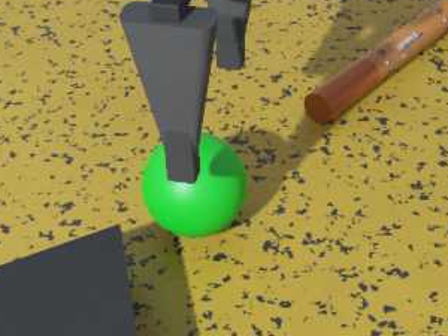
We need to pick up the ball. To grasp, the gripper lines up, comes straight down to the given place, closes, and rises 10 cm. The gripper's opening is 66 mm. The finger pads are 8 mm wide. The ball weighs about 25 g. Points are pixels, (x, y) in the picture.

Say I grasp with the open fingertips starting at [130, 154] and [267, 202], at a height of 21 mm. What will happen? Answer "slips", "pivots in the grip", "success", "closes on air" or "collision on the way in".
success
